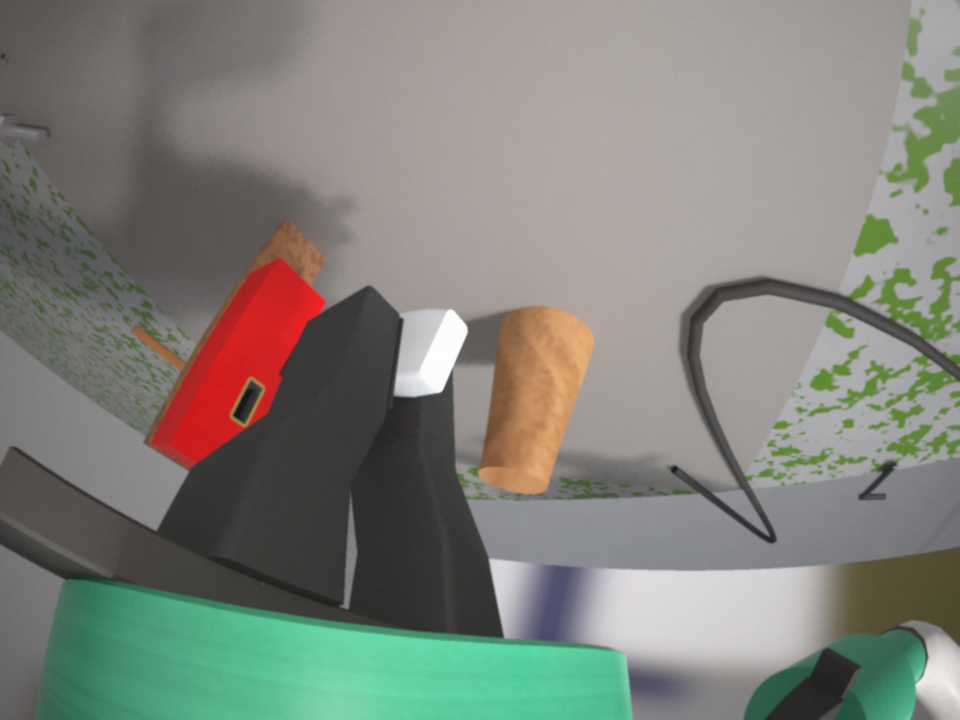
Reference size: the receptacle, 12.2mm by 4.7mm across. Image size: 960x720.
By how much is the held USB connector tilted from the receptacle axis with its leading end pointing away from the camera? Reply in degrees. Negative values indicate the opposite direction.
+4
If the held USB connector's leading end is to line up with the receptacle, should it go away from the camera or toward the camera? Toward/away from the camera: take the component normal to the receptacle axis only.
toward
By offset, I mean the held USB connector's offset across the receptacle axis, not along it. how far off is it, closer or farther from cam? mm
farther, 6 mm
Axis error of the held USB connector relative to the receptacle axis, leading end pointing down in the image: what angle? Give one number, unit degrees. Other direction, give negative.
-4
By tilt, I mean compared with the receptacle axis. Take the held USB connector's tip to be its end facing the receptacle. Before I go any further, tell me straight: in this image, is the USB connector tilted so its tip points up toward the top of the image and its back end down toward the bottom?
Yes
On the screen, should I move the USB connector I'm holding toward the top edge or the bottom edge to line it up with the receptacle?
bottom
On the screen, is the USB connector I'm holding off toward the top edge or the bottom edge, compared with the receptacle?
top
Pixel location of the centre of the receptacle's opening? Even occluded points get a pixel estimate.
[247, 401]
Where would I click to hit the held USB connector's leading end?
[294, 360]
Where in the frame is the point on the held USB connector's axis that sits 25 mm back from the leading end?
[349, 356]
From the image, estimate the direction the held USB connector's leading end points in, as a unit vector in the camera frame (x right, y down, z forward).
[-0.79, 0.03, 0.62]
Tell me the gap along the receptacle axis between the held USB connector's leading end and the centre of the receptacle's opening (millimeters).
19
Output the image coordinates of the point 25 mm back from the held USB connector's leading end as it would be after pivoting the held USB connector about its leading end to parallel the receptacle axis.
[354, 347]
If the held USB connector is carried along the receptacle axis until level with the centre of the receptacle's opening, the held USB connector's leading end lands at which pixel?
[261, 367]
